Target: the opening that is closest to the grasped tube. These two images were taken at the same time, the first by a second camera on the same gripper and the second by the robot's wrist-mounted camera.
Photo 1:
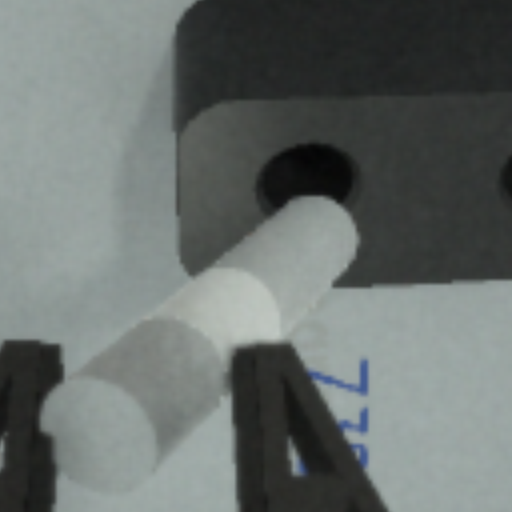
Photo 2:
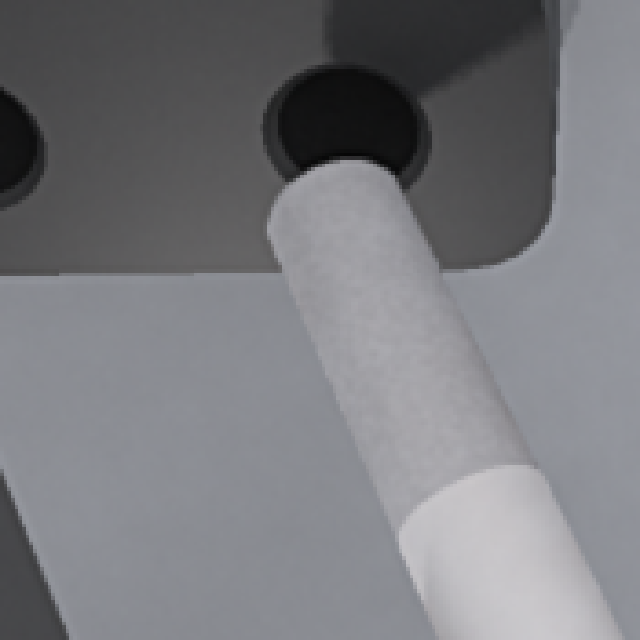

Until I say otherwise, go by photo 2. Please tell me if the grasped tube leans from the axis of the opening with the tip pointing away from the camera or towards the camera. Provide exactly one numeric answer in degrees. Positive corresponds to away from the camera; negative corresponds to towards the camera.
-12.9
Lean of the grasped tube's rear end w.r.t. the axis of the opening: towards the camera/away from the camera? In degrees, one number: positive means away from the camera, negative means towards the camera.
12.9
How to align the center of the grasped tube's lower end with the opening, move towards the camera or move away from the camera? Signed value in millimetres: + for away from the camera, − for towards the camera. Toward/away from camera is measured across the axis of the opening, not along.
0
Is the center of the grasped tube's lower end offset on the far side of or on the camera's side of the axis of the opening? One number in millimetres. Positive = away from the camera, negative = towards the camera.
0
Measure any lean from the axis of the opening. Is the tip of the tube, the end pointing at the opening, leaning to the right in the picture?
No
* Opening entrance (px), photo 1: (308, 186)
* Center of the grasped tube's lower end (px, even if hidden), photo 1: (317, 235)
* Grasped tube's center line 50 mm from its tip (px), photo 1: (144, 395)
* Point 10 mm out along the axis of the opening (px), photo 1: (317, 234)
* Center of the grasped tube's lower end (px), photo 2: (330, 202)
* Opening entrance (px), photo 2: (346, 137)
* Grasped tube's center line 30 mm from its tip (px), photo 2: (474, 517)
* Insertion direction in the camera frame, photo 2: [0.03, -0.52, 0.85]
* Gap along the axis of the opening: 10 mm
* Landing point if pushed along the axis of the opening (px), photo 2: (346, 137)
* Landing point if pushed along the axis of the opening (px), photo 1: (309, 186)
